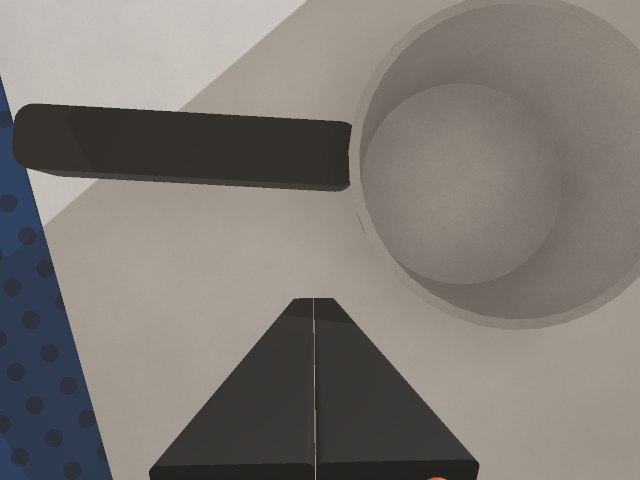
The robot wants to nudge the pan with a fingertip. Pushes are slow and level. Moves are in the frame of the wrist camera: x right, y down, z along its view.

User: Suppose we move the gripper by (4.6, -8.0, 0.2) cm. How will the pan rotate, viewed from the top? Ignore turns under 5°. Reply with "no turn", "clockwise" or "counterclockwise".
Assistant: clockwise

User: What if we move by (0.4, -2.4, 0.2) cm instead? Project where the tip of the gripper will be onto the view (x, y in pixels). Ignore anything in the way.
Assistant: (324, 232)

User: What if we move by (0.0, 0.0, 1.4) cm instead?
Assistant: (314, 296)

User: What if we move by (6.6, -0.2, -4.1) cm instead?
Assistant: (599, 322)

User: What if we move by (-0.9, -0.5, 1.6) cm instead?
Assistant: (290, 282)
